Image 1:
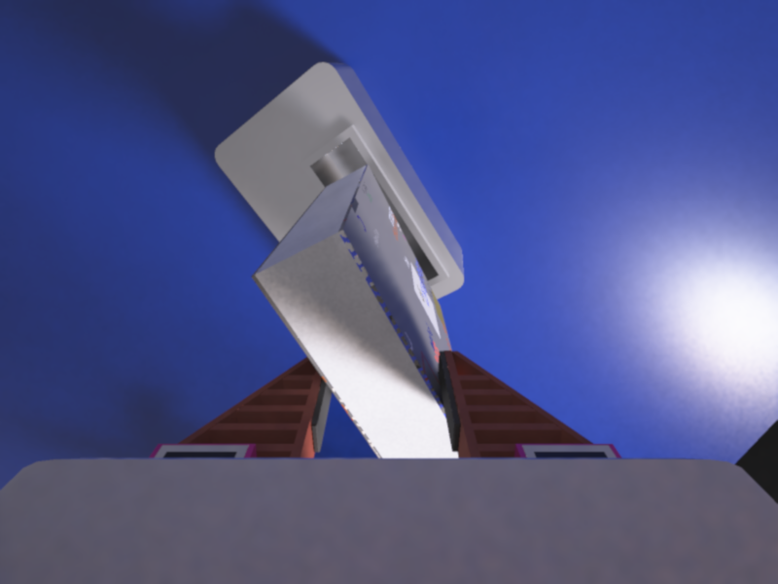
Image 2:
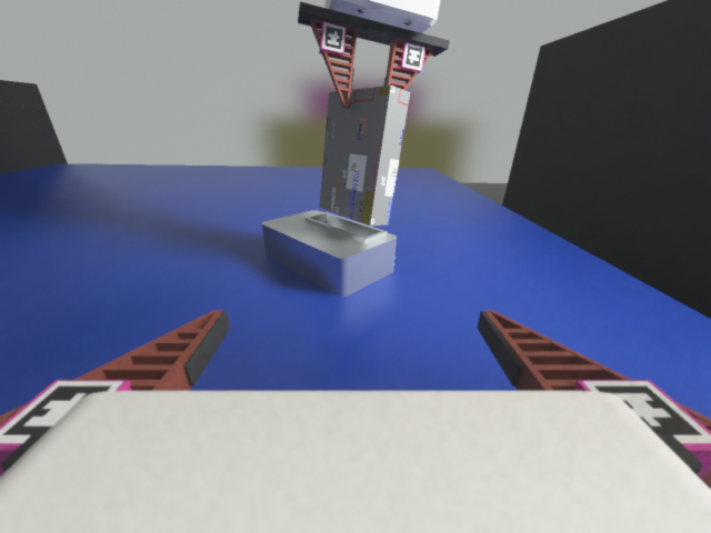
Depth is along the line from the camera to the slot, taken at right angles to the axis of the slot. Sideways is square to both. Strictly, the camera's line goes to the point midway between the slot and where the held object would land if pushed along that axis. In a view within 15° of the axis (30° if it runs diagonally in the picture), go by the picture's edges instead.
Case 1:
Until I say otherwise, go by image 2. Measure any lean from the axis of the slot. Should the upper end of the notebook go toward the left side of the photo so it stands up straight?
Yes

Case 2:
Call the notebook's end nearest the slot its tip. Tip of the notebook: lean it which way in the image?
Right

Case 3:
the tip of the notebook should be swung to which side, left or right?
right

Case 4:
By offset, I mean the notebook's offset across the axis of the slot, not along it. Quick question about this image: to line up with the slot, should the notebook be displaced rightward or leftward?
It should be displaced leftward.

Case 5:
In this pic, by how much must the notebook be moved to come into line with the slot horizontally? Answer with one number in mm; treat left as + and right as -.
+7 mm

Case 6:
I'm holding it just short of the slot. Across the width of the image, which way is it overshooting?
To the right.

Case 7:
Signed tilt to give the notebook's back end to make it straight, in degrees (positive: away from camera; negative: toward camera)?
-6°

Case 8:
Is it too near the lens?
Yes

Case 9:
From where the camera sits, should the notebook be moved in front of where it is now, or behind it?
behind
